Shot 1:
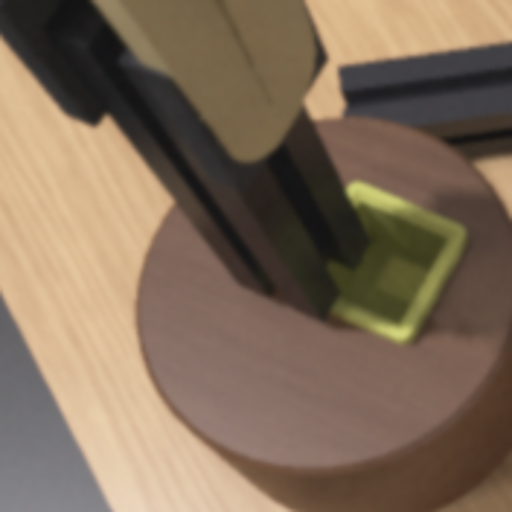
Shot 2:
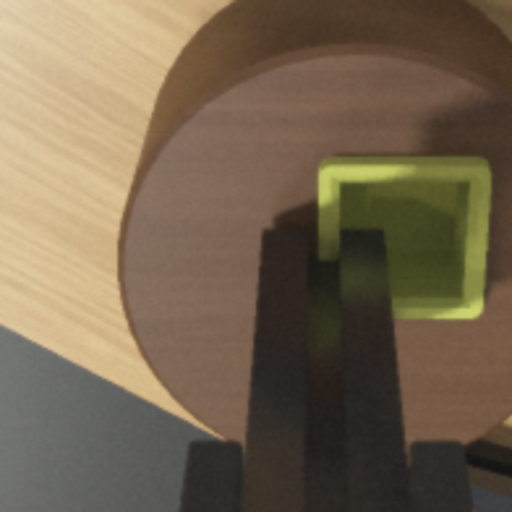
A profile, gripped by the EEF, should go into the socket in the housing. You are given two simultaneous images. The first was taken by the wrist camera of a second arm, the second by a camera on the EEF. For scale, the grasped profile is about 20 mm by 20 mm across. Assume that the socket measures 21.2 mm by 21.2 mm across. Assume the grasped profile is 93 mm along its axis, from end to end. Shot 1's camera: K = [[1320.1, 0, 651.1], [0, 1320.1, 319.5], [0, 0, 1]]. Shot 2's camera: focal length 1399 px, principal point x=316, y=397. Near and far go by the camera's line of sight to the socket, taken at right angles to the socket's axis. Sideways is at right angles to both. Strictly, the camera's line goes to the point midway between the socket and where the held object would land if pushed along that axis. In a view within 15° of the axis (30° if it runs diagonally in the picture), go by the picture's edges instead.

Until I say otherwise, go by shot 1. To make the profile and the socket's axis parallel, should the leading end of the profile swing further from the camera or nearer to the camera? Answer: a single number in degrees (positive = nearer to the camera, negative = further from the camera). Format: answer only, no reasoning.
0

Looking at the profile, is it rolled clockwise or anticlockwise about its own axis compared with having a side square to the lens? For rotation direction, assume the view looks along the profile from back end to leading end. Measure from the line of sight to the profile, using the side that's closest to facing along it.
Anticlockwise

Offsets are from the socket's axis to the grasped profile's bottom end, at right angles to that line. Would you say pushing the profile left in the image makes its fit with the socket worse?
Yes

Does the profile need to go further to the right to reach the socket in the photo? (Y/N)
Y

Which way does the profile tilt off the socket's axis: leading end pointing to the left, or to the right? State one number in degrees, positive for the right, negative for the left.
0

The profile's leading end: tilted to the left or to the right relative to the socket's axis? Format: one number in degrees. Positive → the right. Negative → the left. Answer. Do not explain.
0

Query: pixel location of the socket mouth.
x=378, y=258

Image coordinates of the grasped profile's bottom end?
x=305, y=263

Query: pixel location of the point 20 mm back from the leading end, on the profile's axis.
x=279, y=221

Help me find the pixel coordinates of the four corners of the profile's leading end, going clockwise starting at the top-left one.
x=288, y=205, x=371, y=241, x=323, y=323, x=238, y=285

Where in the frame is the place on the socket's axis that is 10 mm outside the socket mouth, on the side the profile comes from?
x=368, y=238

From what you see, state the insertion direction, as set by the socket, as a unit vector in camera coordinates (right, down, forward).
[0.00, 0.36, 0.93]

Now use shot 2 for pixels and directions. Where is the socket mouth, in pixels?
x=403, y=244

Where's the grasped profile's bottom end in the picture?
x=323, y=283

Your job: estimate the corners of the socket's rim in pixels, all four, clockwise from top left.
x=339, y=184, x=471, y=184, x=463, y=301, x=338, y=301

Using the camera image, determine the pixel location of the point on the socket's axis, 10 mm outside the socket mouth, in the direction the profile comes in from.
x=406, y=271

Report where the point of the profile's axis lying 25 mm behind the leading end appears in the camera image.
x=323, y=357

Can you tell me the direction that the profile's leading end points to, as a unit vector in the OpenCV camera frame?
[0.00, -0.52, 0.86]

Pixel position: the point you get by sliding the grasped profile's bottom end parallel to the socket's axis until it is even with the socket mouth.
x=323, y=283

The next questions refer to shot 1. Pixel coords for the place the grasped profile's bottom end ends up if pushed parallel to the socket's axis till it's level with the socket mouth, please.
x=305, y=263
